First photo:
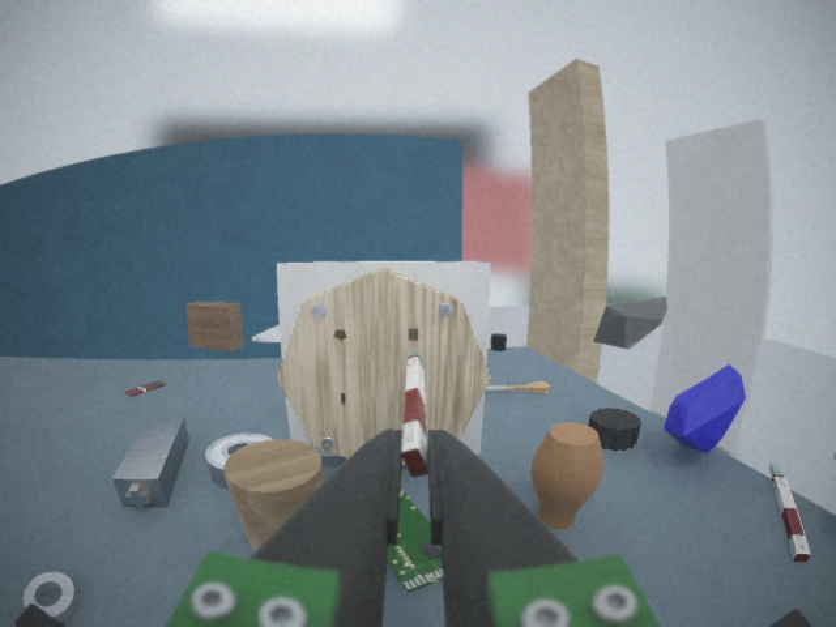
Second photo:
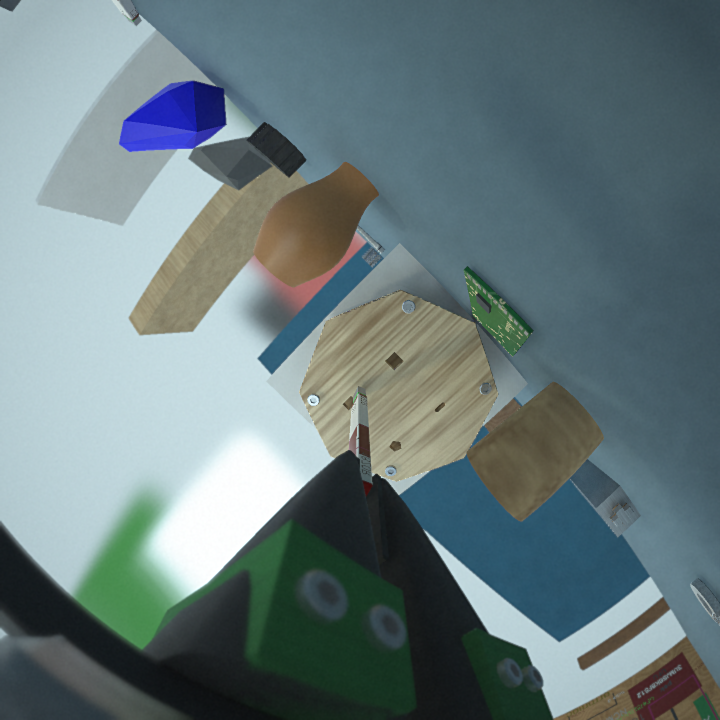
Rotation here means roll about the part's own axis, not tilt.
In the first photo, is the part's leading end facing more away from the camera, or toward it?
away
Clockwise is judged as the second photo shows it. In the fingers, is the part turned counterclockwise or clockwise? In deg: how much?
20° counterclockwise
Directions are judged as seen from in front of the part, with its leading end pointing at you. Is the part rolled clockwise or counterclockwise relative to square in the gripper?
clockwise
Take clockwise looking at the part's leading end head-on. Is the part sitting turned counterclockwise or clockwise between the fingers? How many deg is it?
20° clockwise
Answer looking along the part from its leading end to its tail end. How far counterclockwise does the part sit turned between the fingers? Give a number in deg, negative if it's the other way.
-20
